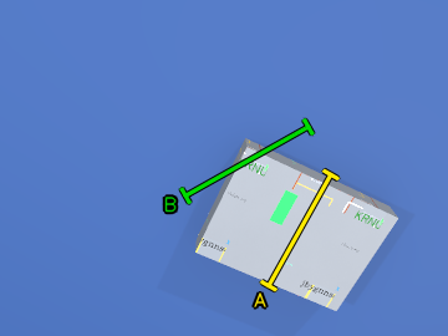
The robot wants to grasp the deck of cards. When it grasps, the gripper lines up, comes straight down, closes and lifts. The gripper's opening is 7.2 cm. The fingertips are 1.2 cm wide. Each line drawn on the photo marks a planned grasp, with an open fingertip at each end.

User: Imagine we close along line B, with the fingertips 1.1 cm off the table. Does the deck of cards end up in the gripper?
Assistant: No
